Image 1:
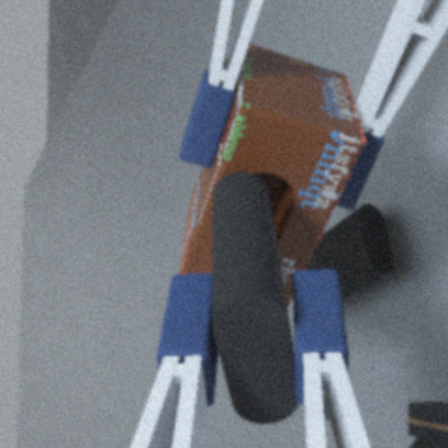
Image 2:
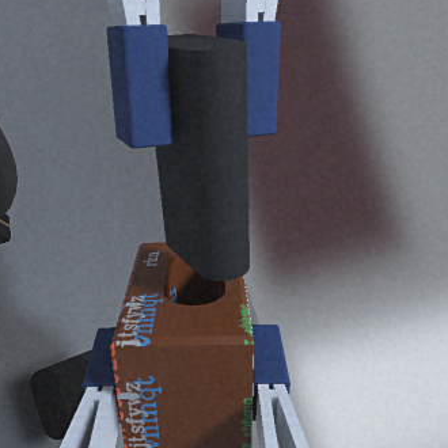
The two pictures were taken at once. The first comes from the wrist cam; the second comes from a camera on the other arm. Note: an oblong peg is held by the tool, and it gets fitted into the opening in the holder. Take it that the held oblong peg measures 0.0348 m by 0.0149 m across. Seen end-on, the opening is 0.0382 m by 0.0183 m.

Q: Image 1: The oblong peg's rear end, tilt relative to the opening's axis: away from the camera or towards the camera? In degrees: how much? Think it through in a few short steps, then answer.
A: If it were straight, the oblong peg would be seen about 34° from end-on
It's seen about 30° from end-on
Its rear end leans 34 - 30 = 4° towards the camera, so its tip points away from the camera
=> towards, 4°

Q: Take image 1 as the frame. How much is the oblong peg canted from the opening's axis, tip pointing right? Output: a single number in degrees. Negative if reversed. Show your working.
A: Tip at (247, 227)
50 mm back along its center line: (256, 343)
If it were straight, that would be at (243, 354)
The difference has a component of 12.6 px right
At about 4.63 px/mm, that's 12.6 / 4.63 = 2.7 mm
Its rear end leans asin(2.7 / 50) = 3° that way, so its tip points left
=> -3

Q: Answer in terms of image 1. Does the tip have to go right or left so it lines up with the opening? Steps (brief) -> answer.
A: Tip at (247, 227), opening at (252, 227)
Gap along the axis ≈ 10.1 mm
Pushed straight in, it lands at (247, 207)
Its miss has a component of 5.3 px left
Scale that way ≈ 3.42 px/mm
Offset = 5.3 / 3.42 = 1.5 mm
=> right

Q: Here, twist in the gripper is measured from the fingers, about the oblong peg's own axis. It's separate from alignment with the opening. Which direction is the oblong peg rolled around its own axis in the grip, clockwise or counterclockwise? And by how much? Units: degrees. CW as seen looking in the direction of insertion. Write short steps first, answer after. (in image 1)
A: Across its tip, its midline runs from (220, 231) to (273, 222)
Square in the fingers, that would run from (220, 228) to (273, 225)
So it's rolled about 7° counterclockwise
=> counterclockwise, 7°

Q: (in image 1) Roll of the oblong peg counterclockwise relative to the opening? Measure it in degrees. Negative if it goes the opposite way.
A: 28

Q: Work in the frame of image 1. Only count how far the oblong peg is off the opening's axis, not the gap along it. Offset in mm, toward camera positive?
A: 6.7 mm

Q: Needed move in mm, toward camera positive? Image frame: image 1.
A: -6.7 mm

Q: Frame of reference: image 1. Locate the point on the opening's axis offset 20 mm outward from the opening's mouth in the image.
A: (251, 268)

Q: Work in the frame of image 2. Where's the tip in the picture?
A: (205, 252)

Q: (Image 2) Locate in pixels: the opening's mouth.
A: (195, 275)

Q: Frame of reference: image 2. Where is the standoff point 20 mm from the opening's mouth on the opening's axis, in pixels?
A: (192, 214)

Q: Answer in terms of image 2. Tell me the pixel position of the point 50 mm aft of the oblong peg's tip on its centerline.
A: (193, 70)

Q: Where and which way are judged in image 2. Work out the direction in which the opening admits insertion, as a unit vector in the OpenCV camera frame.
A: [0.04, 0.88, 0.47]

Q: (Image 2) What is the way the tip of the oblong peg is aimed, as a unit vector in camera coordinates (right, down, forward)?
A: [0.07, 0.84, 0.54]

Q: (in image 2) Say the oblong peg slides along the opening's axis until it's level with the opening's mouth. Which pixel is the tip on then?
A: (206, 283)

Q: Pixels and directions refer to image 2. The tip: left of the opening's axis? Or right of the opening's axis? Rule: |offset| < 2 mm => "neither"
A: right

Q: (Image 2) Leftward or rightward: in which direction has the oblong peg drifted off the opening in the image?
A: Rightward

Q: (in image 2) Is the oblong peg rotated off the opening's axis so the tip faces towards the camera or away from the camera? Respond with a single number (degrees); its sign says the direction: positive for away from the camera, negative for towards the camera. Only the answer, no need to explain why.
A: 4
